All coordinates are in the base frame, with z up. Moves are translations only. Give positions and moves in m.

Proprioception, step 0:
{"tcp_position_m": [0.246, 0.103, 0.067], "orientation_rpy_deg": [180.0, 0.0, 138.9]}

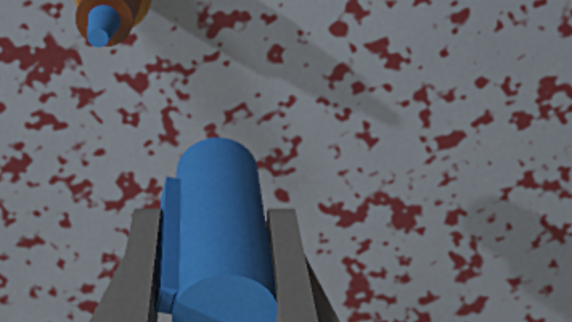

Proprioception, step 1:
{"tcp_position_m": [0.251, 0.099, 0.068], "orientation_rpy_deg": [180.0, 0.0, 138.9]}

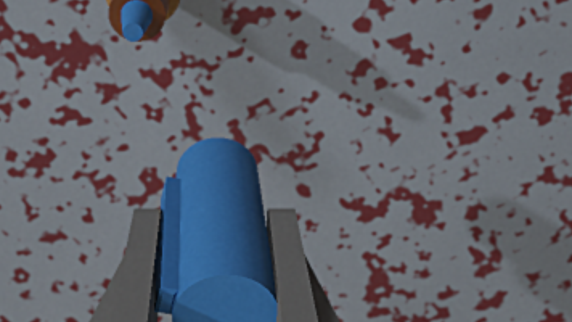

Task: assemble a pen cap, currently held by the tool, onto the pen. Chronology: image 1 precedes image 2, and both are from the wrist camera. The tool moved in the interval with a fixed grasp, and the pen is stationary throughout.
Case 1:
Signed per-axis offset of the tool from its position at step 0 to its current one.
[0.005, -0.004, 0.001]

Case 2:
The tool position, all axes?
[0.251, 0.099, 0.068]
